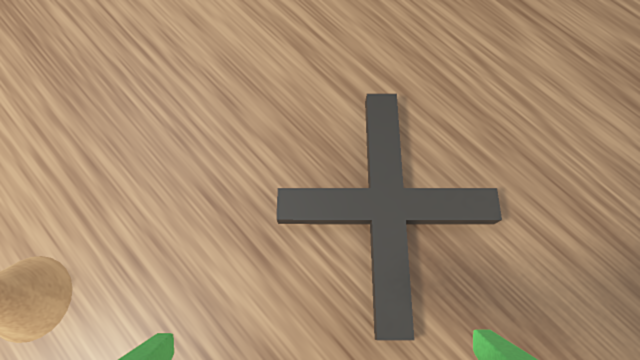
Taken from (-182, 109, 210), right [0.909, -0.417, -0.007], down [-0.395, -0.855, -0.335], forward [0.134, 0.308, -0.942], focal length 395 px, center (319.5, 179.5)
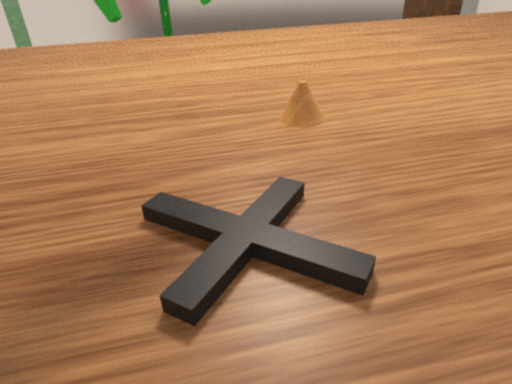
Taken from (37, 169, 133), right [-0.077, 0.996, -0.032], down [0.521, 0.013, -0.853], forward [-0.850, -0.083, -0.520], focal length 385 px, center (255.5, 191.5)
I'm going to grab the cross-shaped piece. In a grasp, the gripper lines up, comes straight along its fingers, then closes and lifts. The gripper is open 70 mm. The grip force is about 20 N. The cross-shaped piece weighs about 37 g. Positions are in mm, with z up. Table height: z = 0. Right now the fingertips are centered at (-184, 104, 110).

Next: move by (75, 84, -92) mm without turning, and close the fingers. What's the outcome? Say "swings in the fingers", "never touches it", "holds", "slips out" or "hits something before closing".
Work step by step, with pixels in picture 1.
Open fingertips: (319, 121) and (447, 119)
Their height above the table: 18 mm
Way in: clear.
Between the pads: nothing. They close 7 mm short of it.
Answer: never touches it

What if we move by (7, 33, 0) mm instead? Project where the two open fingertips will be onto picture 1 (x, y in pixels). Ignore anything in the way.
(161, 208) and (428, 204)
